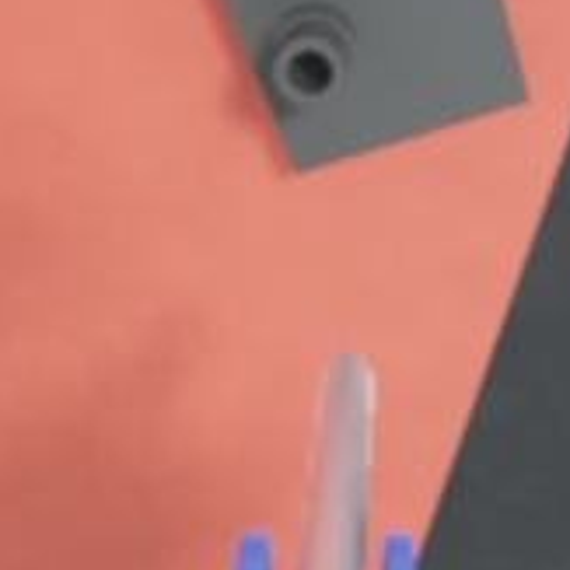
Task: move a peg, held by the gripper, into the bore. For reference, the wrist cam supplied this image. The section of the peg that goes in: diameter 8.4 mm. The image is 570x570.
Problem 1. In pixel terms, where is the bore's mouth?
[309, 73]
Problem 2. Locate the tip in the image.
[347, 363]
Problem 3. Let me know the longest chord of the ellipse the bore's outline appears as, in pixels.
45 px
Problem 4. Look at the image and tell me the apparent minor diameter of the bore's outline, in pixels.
42 px
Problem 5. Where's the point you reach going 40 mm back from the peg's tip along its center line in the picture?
[334, 537]
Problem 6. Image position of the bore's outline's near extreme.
[311, 52]
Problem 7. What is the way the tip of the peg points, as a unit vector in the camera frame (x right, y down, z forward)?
[0.03, -0.43, 0.90]
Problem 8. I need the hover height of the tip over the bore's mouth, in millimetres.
58 mm
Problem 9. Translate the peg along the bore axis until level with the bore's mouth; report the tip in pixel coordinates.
[354, 210]
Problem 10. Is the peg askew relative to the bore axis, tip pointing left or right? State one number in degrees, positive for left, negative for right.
-1
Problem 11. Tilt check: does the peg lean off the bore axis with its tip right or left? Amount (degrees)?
Right, 1 degree
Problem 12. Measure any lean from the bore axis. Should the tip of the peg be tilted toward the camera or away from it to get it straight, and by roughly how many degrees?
Toward the camera, 3°
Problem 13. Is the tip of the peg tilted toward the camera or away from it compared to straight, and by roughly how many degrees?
Away from the camera, 3°
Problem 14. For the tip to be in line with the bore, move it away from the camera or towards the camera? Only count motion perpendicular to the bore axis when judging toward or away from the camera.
Towards
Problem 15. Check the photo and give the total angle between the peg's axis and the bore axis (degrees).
3 degrees
